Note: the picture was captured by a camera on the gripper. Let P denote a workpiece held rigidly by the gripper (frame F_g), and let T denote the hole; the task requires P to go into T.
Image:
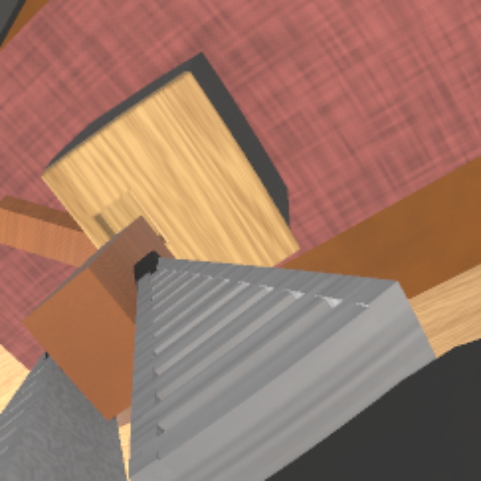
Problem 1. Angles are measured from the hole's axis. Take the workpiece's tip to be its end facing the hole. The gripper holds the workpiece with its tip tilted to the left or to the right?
The tip is tilted to the right.
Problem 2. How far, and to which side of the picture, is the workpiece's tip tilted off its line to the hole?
8° to the right
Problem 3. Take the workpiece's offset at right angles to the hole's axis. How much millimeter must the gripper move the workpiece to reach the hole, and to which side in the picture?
5 mm to the left
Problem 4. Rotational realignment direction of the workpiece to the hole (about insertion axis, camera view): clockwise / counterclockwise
clockwise
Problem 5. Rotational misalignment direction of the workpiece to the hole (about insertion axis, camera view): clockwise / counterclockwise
counterclockwise
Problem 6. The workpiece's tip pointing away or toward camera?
away
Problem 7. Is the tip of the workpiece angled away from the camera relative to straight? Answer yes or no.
yes
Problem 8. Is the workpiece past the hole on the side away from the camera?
No
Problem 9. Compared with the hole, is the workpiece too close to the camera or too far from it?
Too close
